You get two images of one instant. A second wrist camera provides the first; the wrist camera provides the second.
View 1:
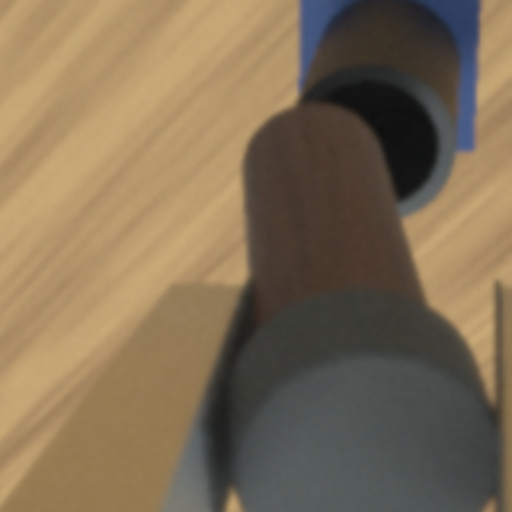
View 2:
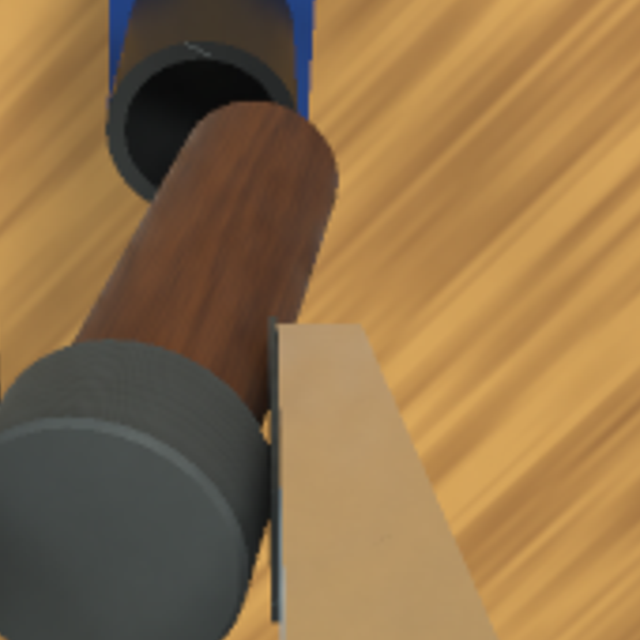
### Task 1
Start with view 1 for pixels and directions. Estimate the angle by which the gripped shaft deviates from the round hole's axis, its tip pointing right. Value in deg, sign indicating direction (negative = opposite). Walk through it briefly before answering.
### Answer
Tip at [312, 169]
50 mm back along its center line: [355, 398]
If it were straight, that would be at [244, 400]
The difference has a component of 106.5 px right
At about 12.1 px/mm, that's 106.5 / 12.1 = 8.8 mm
Its rear end leans asin(8.8 / 50) = 10° that way, so its tip points left
Answer: -10
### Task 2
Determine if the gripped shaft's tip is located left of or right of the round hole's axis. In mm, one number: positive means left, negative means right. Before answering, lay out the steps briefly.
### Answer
Tip at [312, 169], round hole at [371, 145]
Gap along the axis ≈ 9.4 mm
Pushed straight in, it lands at [321, 140]
Its miss has a component of 49.6 px left
Scale that way ≈ 8.27 px/mm
Offset = 49.6 / 8.27 = 6.0 mm
Answer: +6.0
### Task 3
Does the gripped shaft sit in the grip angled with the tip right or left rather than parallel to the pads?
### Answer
Left
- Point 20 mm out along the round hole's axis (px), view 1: [356, 213]
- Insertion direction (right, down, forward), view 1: [0.00, -0.30, 0.95]
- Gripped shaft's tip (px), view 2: [259, 175]
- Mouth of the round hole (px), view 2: [202, 131]
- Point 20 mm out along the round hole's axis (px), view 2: [195, 216]
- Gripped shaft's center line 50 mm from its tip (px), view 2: [132, 463]
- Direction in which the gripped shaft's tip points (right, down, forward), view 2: [0.18, -0.35, 0.92]
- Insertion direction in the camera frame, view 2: [0.00, -0.36, 0.93]
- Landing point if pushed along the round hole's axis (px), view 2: [259, 137]
